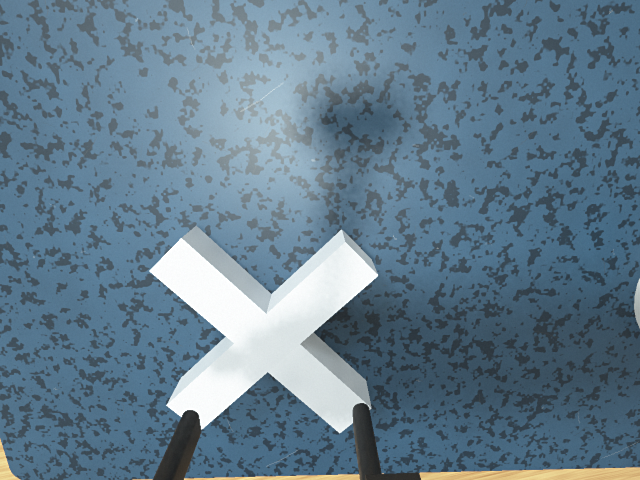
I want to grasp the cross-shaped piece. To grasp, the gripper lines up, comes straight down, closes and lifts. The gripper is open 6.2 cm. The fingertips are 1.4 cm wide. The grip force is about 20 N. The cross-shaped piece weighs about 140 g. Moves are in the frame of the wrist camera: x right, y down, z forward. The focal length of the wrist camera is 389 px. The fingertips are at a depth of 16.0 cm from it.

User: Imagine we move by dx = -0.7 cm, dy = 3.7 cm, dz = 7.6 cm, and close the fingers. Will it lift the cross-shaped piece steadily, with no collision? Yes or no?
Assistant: No
